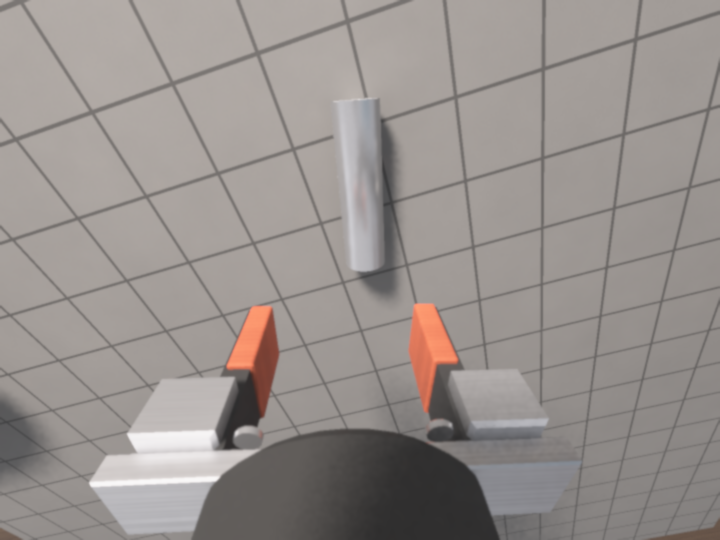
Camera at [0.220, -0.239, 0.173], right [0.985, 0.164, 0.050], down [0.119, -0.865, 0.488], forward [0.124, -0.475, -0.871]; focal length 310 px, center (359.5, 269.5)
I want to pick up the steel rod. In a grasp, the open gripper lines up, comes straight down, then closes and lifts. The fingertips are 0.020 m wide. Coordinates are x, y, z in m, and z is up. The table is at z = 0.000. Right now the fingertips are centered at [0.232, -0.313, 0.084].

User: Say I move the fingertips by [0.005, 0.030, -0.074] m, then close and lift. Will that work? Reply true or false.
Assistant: true

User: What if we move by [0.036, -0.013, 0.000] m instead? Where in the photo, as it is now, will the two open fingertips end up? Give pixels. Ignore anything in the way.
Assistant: [369, 365] and [489, 362]
